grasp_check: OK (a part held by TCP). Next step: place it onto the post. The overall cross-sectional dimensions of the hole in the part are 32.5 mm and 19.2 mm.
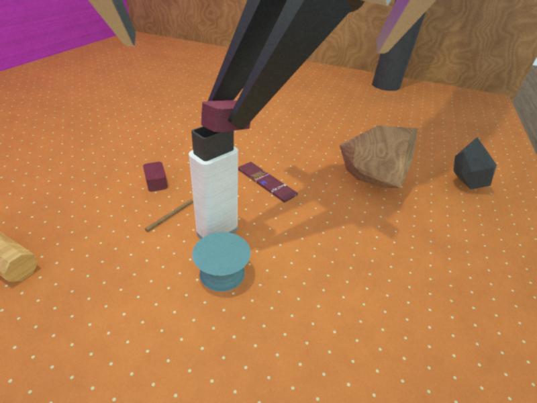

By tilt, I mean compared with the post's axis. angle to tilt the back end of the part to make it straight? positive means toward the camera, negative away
+11°

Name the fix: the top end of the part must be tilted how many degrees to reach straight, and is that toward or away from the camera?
11 degrees toward the camera

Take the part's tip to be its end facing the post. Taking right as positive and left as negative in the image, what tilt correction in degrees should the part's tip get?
6°

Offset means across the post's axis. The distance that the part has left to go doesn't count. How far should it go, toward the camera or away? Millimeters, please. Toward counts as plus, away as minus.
-8.5 mm

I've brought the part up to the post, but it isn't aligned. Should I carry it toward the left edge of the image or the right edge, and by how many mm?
The left edge, 10.4 mm

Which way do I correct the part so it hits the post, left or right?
left

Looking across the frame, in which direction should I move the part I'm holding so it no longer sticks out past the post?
To the left.
